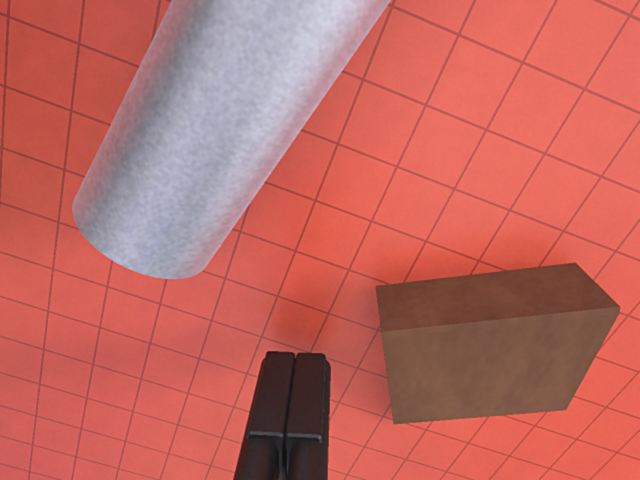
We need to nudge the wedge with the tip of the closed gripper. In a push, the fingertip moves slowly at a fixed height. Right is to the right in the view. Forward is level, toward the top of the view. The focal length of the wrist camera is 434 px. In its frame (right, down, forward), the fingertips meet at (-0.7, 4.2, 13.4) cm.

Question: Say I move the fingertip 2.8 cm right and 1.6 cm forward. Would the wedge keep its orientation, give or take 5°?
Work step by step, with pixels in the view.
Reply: The push goes from (296, 376) to (391, 338).
In the view, it goes mostly right.
The center of mass is at (481, 346). Projected to the push's height, it's at (486, 358).
The push's line passes above the center of mass.
Pushing right, above the center of mass, turns it clockwise.
Answer: No
